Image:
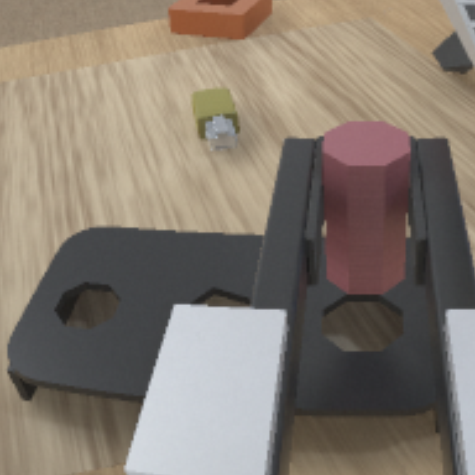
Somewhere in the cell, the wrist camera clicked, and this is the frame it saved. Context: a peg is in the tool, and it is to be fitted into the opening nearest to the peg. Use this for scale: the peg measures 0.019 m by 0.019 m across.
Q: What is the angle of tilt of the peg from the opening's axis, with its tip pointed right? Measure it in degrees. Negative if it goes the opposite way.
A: 0

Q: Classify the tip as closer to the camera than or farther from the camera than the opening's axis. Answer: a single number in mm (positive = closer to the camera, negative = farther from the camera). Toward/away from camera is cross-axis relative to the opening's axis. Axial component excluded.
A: 0.4

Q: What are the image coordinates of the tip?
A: (365, 268)

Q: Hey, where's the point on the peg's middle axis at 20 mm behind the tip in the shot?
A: (365, 205)

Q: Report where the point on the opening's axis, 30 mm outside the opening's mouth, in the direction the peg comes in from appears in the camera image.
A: (362, 238)

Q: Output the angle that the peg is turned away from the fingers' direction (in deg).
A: 90

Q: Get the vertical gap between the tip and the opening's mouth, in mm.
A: 20.4

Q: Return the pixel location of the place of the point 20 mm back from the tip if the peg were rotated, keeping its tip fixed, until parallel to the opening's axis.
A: (365, 205)

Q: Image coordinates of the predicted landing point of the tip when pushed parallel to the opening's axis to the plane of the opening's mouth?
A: (365, 323)

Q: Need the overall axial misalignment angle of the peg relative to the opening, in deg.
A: 0
